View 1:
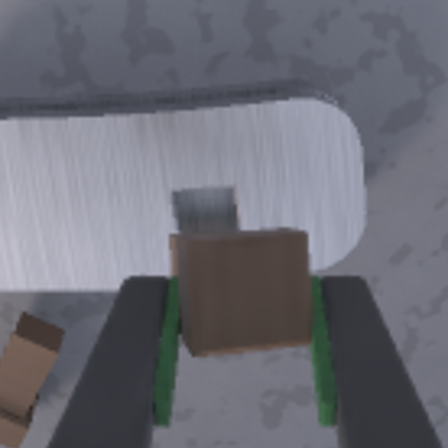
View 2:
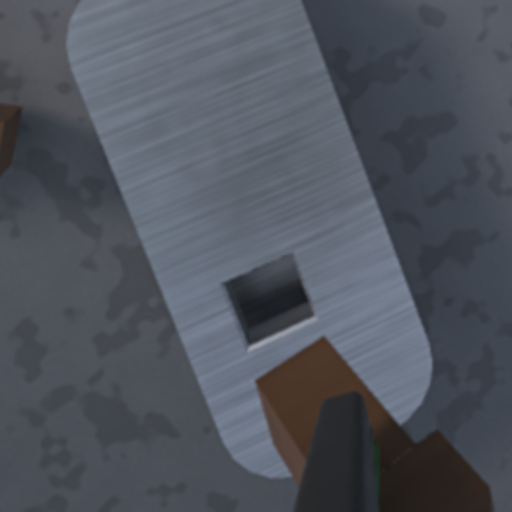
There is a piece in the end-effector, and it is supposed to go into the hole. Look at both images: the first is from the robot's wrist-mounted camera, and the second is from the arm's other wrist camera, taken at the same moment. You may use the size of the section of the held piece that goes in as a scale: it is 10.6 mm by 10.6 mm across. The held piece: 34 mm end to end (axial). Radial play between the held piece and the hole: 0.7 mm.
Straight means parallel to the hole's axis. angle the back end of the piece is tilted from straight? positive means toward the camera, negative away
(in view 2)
-5.8°
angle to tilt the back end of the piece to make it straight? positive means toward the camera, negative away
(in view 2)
+5.8°
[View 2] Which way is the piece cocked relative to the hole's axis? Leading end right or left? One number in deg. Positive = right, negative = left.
-20.9
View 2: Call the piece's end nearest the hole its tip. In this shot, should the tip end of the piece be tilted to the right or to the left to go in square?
It should be tilted to the right.
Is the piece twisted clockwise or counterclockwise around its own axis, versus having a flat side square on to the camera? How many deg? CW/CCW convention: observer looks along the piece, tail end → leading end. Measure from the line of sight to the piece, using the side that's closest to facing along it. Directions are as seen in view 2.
Clockwise, 15.4°
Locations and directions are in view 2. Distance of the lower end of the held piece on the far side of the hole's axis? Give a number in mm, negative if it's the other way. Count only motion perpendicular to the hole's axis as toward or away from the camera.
-1.9
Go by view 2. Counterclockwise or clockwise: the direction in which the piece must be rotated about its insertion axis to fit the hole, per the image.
counterclockwise
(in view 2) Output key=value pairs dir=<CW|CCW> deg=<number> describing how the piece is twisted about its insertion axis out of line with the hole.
dir=CW deg=4.9
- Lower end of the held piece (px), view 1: [203, 263]
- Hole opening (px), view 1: [207, 217]
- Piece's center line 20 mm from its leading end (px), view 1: [229, 280]
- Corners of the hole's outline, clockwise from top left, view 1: [172, 192], [235, 186], [240, 240], [179, 245]
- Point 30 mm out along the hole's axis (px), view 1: [212, 288]
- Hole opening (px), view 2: [270, 301]
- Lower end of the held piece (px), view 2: [299, 389]
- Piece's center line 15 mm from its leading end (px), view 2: [354, 466]
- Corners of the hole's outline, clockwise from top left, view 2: [223, 285], [291, 255], [315, 317], [249, 348]
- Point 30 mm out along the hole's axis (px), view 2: [279, 422]
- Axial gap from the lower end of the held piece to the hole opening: 27.0 mm
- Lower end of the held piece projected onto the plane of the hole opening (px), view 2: [286, 288]
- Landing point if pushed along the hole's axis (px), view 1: [199, 202]
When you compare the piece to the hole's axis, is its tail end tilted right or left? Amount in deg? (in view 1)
Right, 9.6°
